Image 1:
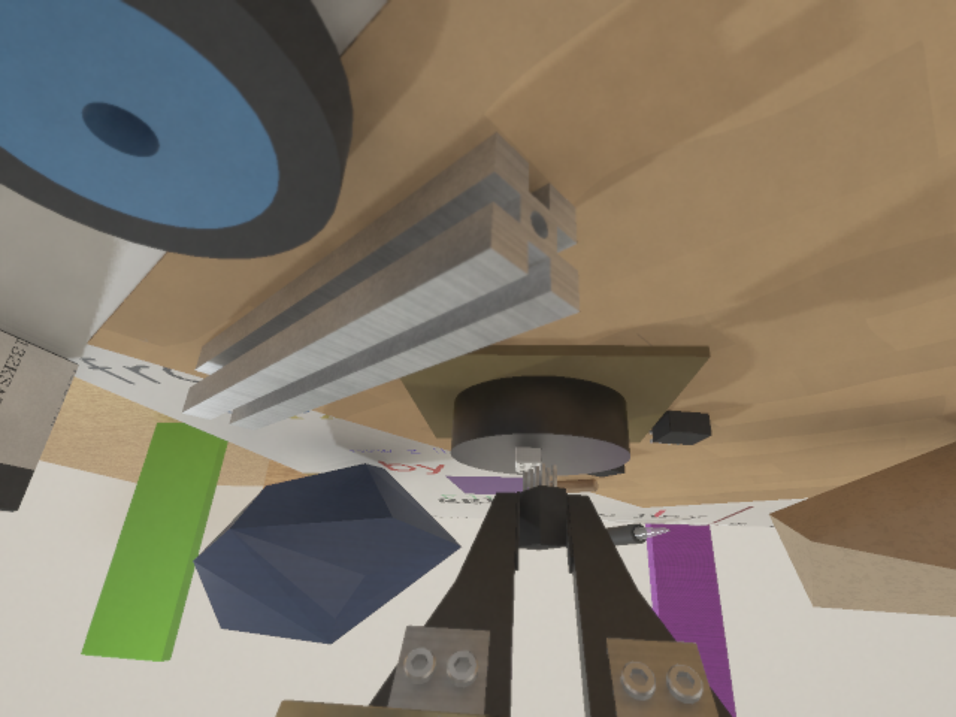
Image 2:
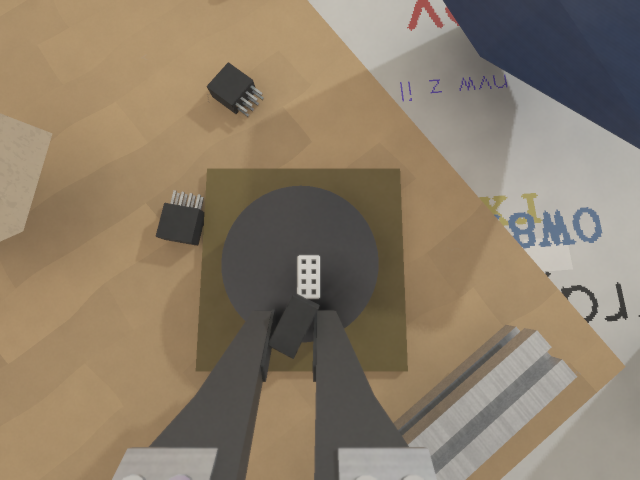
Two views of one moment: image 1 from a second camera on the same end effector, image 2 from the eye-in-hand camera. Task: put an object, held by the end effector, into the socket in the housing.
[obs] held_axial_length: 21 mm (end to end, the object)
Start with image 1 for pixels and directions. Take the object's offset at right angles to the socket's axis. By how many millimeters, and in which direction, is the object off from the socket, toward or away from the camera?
14.1 mm toward the camera

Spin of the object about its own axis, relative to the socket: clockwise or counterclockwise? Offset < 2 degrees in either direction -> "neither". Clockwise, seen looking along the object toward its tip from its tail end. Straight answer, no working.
clockwise

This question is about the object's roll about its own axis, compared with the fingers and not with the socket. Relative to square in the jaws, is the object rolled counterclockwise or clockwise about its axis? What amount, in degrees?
clockwise, 26.8 degrees

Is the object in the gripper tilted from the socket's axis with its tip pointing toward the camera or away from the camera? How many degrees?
away, 1.1 degrees
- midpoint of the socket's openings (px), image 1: [528, 468]
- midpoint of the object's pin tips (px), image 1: [539, 468]
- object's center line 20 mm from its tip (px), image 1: [540, 543]
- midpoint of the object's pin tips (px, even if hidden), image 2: [299, 318]
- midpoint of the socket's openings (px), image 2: [308, 276]
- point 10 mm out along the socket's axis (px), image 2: [307, 275]
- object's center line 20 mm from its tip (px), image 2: [293, 326]
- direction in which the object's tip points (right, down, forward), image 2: [0.01, 0.13, 0.99]
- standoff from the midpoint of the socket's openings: 3.1 mm
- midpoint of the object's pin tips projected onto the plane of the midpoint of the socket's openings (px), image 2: [299, 318]
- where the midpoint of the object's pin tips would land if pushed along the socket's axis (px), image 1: [539, 457]
